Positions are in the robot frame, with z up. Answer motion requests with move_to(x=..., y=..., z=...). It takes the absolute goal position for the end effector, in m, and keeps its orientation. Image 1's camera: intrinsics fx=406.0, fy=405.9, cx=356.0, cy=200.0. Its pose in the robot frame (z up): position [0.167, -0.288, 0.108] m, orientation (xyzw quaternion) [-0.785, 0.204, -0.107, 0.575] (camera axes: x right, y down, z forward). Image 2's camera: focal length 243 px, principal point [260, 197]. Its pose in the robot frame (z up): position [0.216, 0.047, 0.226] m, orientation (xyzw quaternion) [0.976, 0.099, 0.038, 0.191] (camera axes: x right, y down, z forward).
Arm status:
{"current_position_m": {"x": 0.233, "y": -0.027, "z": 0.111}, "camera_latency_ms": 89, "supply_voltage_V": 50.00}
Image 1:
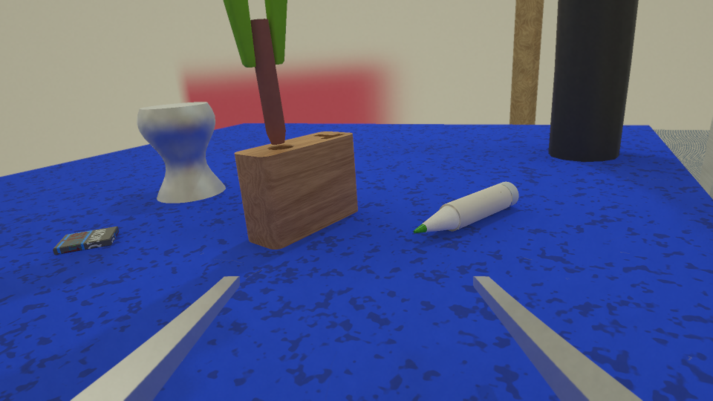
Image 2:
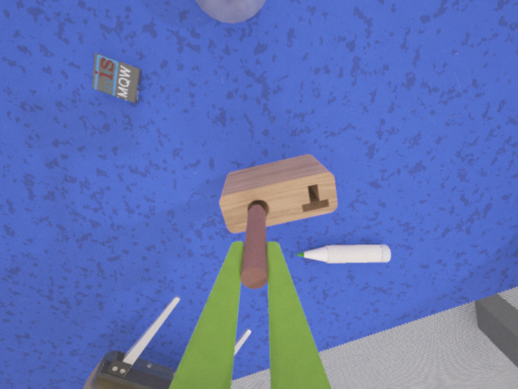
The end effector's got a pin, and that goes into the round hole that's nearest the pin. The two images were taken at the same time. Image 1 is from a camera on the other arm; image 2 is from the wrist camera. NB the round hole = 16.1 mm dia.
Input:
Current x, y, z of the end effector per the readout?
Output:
{"x": 0.233, "y": -0.027, "z": 0.111}
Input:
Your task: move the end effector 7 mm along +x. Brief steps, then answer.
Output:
Now at {"x": 0.233, "y": -0.027, "z": 0.111}
Move by {"x": 0.007, "y": 0.000, "z": 0.000}
x: 0.233 + 0.007 = 0.240
y: -0.027 + 0.000 = -0.027
z: 0.111 + 0.000 = 0.111
Answer: move_to(x=0.240, y=-0.027, z=0.111)
